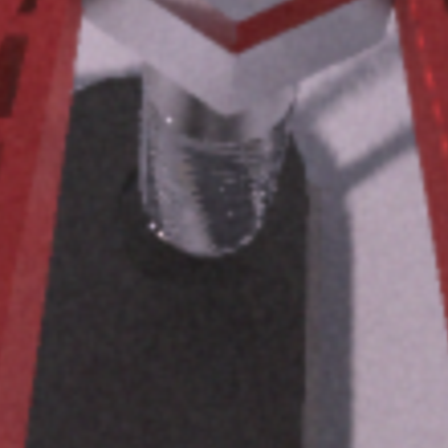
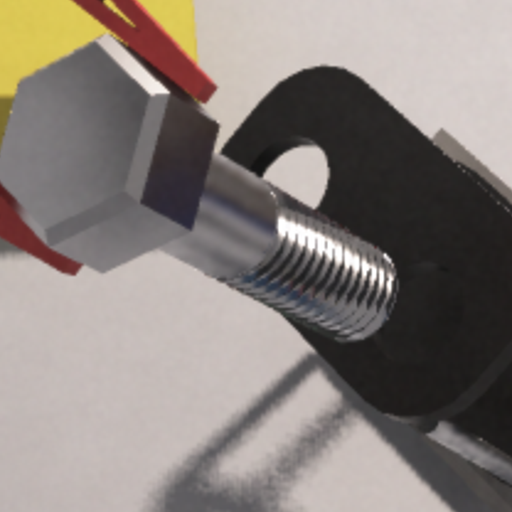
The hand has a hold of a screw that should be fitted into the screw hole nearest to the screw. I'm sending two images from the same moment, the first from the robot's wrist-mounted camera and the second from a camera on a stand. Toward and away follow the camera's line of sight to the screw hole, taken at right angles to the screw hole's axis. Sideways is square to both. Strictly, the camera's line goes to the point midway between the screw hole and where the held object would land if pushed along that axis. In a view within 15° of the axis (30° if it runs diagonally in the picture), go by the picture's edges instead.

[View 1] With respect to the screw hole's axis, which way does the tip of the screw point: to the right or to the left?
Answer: left

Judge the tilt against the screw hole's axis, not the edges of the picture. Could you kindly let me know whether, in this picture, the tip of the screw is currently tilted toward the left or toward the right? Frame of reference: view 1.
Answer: The tip is tilted toward the left.

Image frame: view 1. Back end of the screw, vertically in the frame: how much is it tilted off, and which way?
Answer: 3°, up

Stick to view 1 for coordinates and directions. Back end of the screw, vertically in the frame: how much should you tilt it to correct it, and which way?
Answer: 3°, down
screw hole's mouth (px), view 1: (183, 213)
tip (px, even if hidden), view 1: (207, 187)
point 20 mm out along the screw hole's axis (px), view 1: (181, 174)
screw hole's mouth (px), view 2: (417, 312)
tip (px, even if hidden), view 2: (356, 294)
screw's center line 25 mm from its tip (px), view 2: (287, 256)
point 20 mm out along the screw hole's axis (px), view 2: (366, 278)
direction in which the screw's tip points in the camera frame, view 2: [0.48, 0.20, 0.85]
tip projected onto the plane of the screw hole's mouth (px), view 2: (401, 324)
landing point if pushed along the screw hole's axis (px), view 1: (206, 221)

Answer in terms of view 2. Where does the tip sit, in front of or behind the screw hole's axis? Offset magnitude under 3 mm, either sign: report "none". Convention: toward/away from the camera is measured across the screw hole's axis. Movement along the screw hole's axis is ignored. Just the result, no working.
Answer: none
